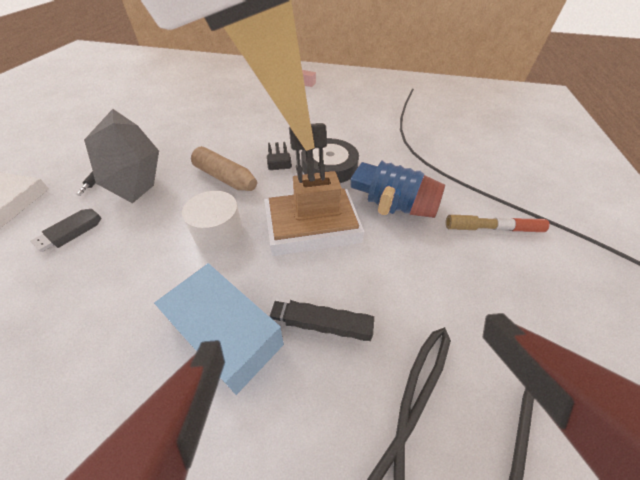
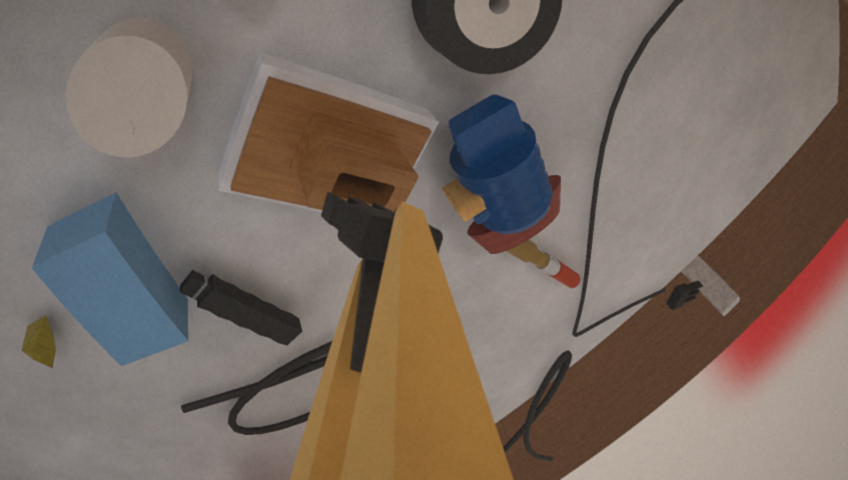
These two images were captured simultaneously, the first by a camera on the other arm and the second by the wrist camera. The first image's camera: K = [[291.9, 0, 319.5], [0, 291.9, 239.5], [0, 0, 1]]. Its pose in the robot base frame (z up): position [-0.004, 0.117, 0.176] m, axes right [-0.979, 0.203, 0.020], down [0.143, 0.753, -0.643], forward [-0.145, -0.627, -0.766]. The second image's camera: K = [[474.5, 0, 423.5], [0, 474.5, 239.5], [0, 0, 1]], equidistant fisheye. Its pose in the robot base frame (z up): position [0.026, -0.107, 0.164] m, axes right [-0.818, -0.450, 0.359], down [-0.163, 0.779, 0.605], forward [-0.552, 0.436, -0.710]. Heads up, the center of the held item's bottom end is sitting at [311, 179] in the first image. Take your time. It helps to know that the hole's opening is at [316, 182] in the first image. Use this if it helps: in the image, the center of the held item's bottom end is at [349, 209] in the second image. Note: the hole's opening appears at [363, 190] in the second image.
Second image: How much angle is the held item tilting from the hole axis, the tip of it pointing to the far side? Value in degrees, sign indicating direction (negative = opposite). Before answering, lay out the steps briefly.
Tip at [349, 209]
20 mm back along its center line: [376, 227]
If it were straight, that would be at [367, 250]
The difference has a component of 14.0 px to the near side
At about 2.75 px/mm, that's 14.0 / 2.75 = 5.1 mm
Its tail end leans asin(5.1 / 20) = 15° that way, so its tip points to the far side
So: +15
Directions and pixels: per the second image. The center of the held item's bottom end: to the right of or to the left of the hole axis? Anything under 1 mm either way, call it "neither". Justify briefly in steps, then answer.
Tip at [349, 209], hole at [363, 190]
Gap along the axis ≈ 6.3 mm
Pushed straight in, it lands at [345, 198]
Its miss has a component of 20.3 px left
Scale that way ≈ 3.16 px/mm
Offset = 20.3 / 3.16 = 6.4 mm
So: Left
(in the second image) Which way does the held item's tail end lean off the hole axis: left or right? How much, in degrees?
Right, 14°
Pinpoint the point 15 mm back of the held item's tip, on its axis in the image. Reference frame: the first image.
[309, 157]
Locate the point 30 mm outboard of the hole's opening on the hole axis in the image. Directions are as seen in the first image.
[317, 144]
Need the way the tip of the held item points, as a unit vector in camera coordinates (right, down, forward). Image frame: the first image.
[0.05, 0.87, 0.50]
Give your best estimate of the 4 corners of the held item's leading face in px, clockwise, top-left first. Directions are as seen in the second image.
[327, 191], [378, 203], [371, 226], [320, 216]
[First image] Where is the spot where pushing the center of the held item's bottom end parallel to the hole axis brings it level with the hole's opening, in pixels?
[311, 186]
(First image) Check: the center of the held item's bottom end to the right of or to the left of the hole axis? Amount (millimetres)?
Left, 3.7 mm
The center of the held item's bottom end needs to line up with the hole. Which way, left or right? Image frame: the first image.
Right
